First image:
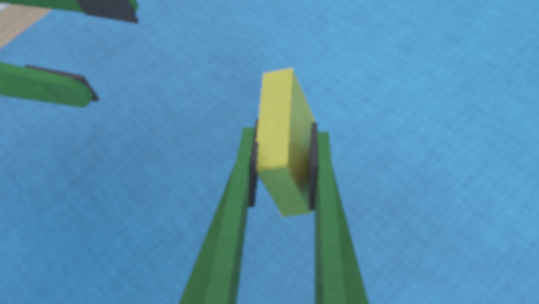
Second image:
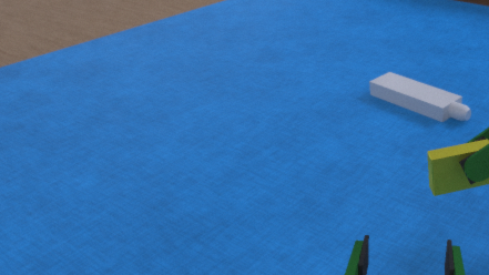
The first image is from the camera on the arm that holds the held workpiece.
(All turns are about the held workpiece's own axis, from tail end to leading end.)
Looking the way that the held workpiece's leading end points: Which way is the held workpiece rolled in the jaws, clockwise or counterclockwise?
counterclockwise

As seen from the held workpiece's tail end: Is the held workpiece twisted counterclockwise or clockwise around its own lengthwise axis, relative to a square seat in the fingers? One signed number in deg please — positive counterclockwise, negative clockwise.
19.6
